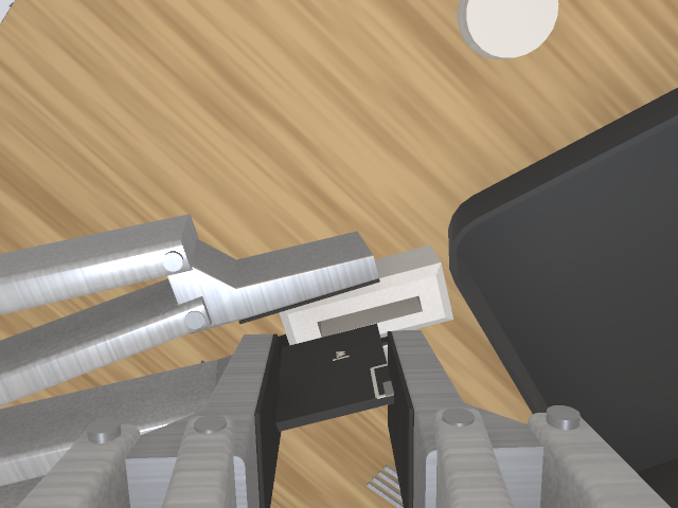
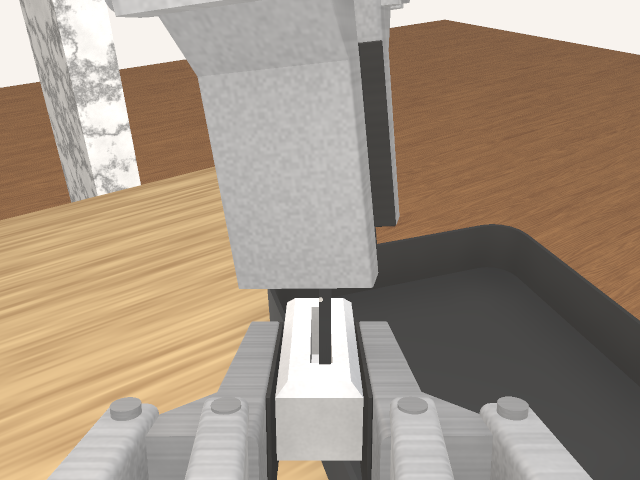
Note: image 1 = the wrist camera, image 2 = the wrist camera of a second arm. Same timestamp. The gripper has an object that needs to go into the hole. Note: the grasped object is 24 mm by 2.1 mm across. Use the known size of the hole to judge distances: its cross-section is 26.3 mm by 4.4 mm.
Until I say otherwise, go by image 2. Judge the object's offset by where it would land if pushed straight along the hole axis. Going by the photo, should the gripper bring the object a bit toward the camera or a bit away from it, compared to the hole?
A bit away from the camera, 10.6 mm.
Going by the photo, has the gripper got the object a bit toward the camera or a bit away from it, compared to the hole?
A bit toward the camera, 10.6 mm.
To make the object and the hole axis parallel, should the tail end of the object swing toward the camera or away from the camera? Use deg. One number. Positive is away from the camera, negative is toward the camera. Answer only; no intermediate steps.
0
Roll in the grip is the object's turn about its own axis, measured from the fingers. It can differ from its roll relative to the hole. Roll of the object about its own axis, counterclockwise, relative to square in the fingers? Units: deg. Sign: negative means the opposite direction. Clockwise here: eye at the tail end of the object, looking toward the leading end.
13
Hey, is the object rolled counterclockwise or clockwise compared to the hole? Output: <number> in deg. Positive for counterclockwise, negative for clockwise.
0
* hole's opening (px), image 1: (369, 316)
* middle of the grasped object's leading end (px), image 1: (330, 338)
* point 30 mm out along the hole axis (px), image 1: (383, 378)
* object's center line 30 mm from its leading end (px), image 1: (335, 407)
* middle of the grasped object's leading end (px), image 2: (324, 333)
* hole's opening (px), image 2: (321, 332)
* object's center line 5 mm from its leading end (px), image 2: (324, 310)
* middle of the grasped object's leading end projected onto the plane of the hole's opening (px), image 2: (324, 356)
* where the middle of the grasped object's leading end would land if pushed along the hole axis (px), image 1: (329, 329)
